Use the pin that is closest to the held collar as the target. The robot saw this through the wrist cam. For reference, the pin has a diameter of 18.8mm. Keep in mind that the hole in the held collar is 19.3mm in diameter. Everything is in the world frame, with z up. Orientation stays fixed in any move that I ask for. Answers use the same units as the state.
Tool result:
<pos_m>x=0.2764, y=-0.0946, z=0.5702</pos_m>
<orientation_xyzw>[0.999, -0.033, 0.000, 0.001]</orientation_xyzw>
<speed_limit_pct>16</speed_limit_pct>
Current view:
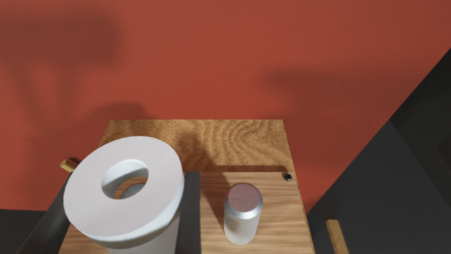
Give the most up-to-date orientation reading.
[0.999, -0.033, 0.000, 0.001]
